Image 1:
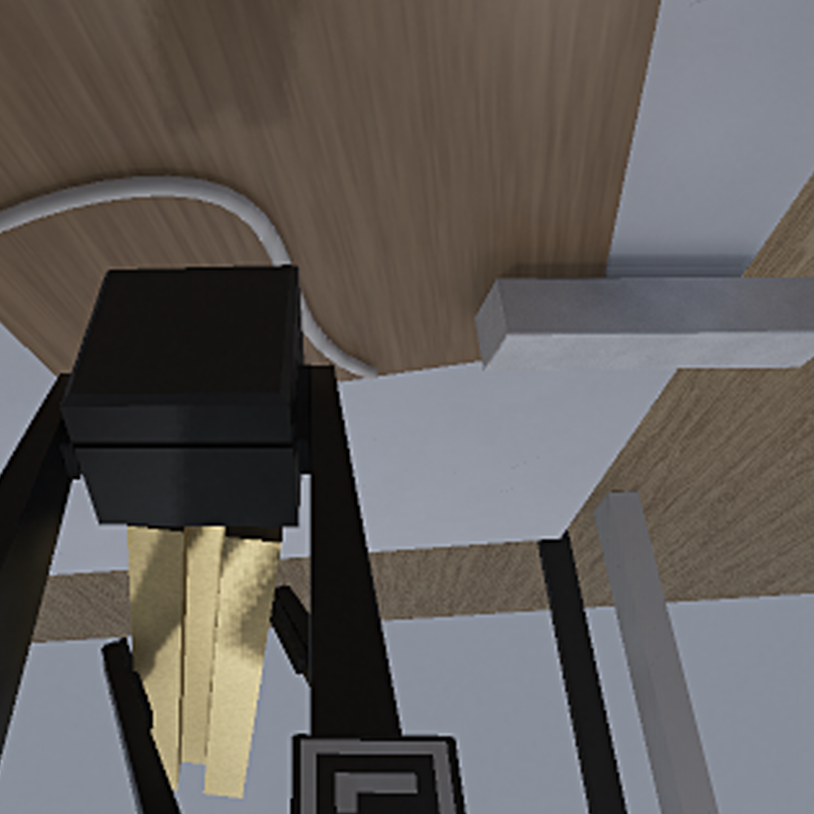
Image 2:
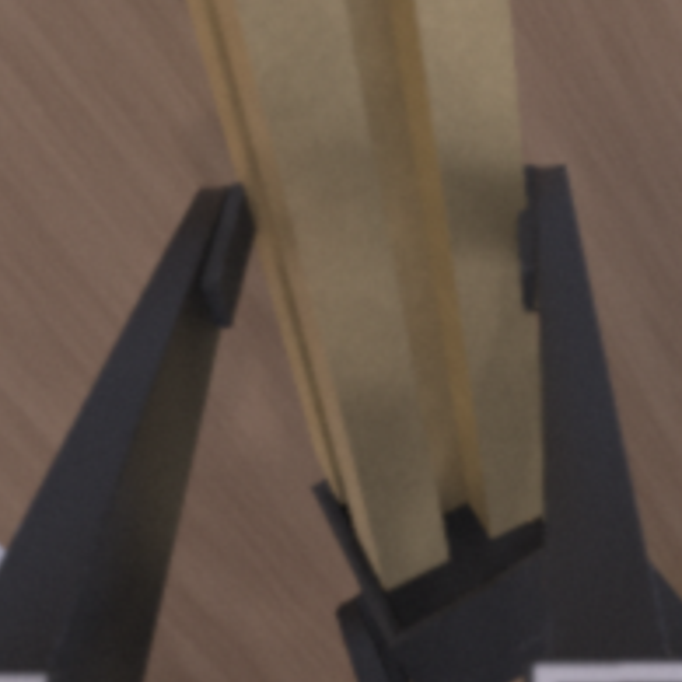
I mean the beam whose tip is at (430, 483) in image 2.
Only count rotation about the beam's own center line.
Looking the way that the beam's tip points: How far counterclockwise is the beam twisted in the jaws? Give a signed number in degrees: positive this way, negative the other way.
28.4
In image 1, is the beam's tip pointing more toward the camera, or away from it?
toward
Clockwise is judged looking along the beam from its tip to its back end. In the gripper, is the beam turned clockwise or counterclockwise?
clockwise
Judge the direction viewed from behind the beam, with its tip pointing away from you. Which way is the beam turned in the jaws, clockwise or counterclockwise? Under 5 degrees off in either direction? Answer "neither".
counterclockwise
